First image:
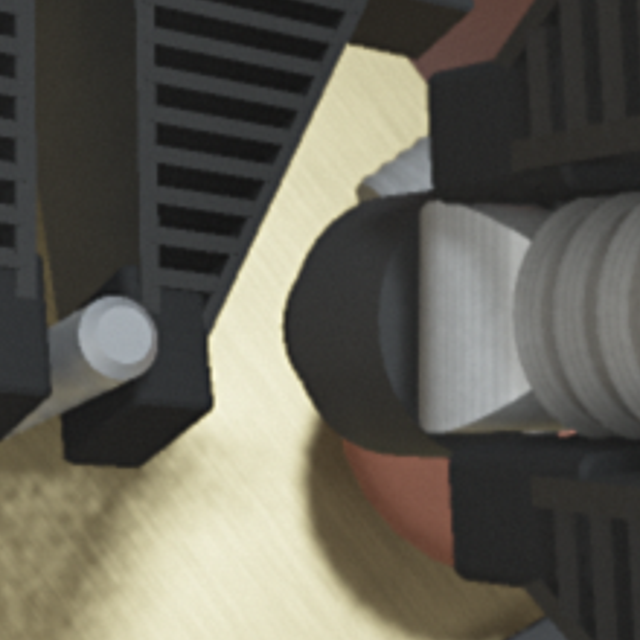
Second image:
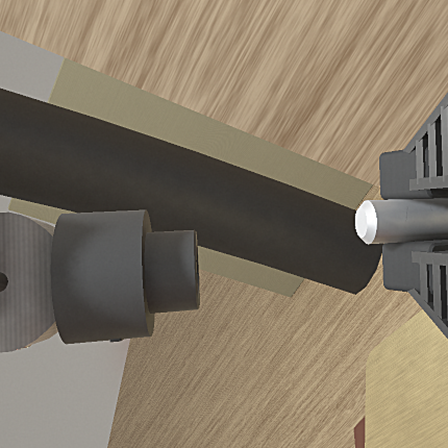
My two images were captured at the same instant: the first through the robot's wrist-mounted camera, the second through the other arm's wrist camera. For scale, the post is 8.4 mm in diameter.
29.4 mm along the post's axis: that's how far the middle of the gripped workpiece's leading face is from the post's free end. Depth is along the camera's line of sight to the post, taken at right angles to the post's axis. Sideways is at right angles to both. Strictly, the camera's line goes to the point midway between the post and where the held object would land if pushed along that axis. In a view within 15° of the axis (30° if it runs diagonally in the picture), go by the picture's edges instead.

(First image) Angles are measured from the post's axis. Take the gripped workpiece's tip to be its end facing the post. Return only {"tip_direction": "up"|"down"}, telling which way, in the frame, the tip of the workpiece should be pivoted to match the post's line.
{"tip_direction": "down"}
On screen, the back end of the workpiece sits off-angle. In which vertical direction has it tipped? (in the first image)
Down
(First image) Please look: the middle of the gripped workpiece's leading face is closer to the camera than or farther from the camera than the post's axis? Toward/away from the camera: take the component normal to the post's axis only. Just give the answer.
Farther
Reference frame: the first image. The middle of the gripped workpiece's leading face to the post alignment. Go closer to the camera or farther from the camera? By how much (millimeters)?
Closer, 3.7 mm
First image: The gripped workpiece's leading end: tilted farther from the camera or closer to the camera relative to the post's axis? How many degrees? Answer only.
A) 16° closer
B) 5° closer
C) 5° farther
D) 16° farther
C
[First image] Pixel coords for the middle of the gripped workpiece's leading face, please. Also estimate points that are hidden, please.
(349, 327)
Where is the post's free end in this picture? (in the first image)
(124, 334)
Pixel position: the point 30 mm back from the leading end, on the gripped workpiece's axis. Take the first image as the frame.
(563, 318)
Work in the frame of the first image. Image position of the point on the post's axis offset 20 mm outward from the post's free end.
(223, 283)
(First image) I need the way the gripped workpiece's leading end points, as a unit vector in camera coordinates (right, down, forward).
[-0.62, 0.04, 0.78]
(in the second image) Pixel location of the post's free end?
(361, 222)
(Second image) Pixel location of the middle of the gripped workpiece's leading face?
(197, 269)
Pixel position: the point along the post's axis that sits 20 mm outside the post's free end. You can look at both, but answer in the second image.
(257, 226)
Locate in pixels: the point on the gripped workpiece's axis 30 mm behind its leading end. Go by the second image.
(9, 282)
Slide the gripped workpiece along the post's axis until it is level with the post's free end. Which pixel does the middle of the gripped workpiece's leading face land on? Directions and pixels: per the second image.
(350, 259)
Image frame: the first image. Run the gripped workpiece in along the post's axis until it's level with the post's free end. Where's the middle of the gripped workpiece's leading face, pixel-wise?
(192, 396)
